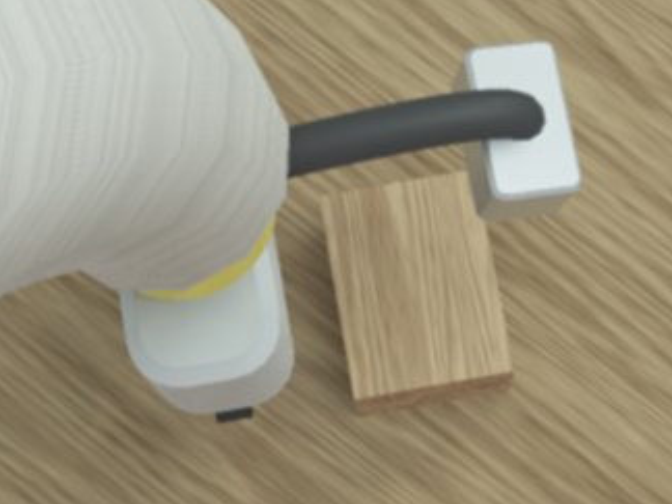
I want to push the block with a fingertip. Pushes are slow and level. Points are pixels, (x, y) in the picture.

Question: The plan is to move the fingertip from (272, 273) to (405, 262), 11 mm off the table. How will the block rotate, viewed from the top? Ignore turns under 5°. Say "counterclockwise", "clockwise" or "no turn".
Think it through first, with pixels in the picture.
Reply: In the picture, it goes mostly right.
The center of mass is at (416, 295). Projected to the push's height, it's at (416, 300).
The push's line passes above the center of mass.
Pushing right, above the center of mass, turns it clockwise.
Answer: clockwise
